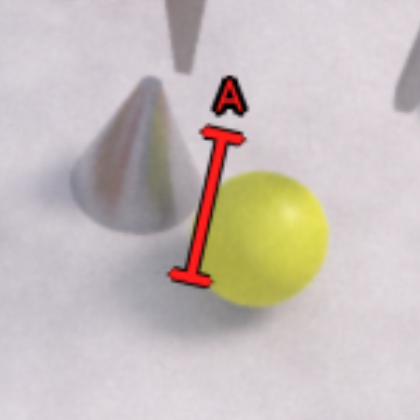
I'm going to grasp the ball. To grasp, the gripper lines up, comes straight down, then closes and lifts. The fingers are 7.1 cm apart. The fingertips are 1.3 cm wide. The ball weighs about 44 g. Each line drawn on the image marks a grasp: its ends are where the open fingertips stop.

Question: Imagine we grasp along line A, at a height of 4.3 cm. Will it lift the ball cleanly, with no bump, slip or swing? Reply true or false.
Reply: false
